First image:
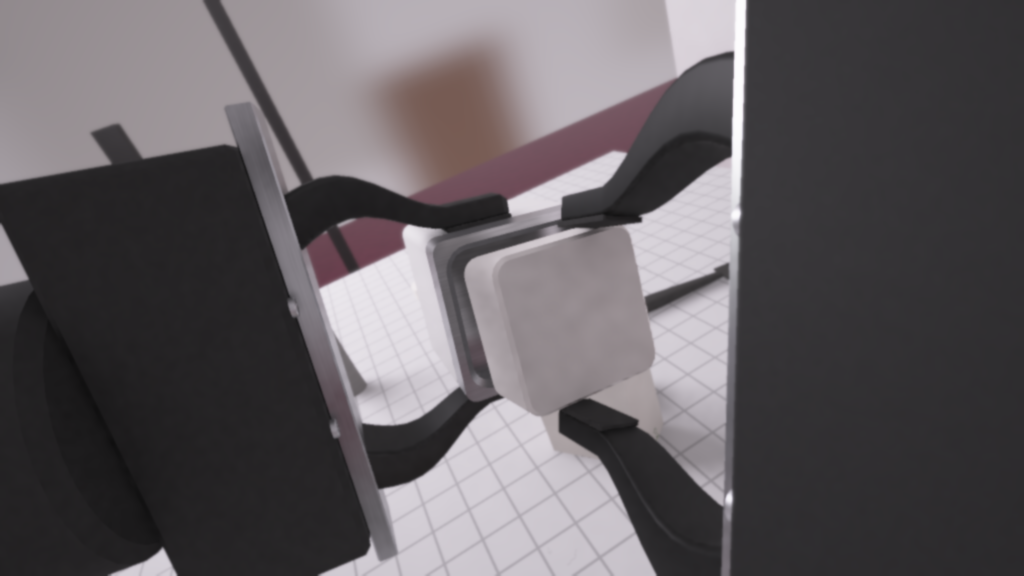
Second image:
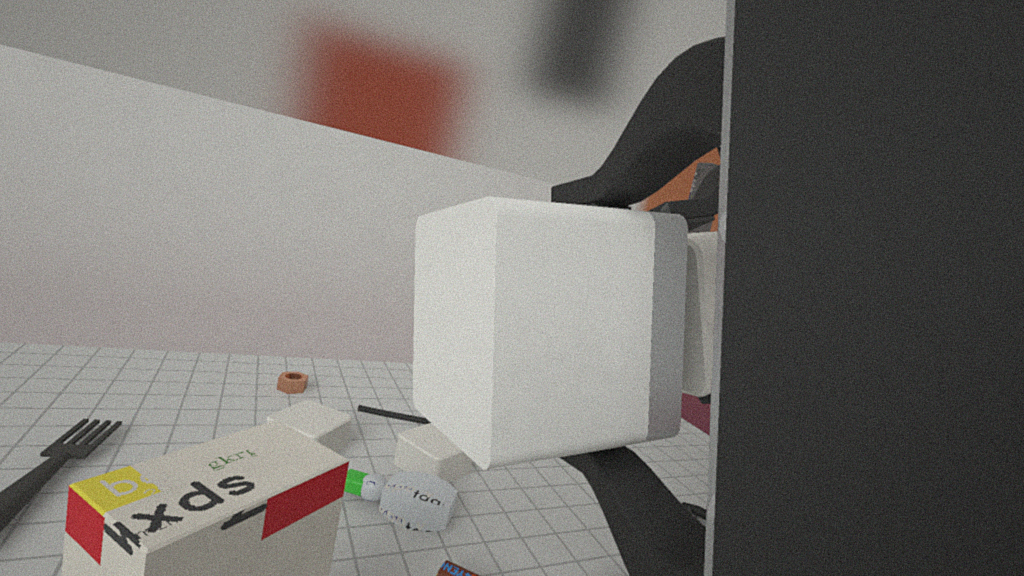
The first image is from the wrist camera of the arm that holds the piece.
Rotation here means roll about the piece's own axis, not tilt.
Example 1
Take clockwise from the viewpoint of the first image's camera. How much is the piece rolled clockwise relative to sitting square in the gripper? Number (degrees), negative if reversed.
-16
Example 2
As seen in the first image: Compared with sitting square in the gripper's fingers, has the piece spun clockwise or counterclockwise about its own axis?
Counterclockwise
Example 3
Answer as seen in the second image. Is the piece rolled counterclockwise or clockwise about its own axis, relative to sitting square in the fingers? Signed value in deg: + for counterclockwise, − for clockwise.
-16
